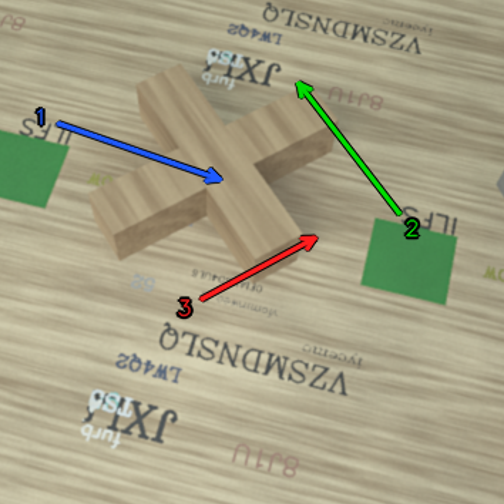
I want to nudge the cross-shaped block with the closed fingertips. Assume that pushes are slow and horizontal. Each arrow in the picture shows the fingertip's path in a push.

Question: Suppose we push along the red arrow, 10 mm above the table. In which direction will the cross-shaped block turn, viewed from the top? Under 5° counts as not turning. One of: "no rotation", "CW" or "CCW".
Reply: CCW
